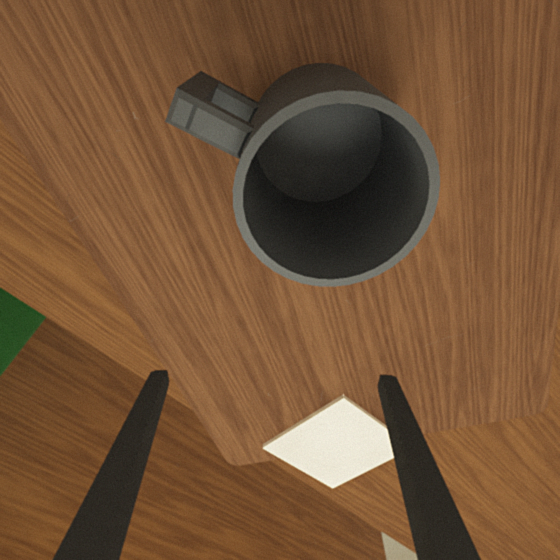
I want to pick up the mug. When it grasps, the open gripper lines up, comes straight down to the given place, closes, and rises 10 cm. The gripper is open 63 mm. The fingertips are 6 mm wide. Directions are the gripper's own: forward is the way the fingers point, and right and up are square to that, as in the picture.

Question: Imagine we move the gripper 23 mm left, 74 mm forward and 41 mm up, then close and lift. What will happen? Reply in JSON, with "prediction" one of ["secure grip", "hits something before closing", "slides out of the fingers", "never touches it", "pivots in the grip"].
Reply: {"prediction": "secure grip"}

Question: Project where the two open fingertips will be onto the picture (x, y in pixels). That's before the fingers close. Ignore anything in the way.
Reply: (141, 160) and (301, 164)

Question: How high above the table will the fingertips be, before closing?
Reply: 55 mm

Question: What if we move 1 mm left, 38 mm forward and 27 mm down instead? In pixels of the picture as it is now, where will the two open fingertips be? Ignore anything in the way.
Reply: (197, 351) and (347, 355)

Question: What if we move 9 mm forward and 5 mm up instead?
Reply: (173, 343) and (375, 348)

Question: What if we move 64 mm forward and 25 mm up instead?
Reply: (198, 209) and (356, 213)

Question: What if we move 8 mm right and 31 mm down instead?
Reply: (204, 438) and (387, 442)

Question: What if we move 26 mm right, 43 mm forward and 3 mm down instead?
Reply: (261, 299) and (420, 303)

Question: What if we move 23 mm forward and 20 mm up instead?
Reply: (177, 277) and (374, 282)

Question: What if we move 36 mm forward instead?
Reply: (191, 302) and (359, 306)
